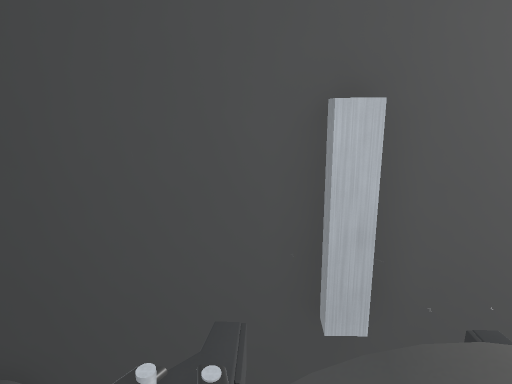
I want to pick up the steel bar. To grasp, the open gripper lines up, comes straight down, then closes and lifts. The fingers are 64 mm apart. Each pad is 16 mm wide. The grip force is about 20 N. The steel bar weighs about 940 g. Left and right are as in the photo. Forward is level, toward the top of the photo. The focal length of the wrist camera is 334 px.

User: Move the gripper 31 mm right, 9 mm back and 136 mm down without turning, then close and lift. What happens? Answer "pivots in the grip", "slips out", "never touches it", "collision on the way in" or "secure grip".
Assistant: secure grip
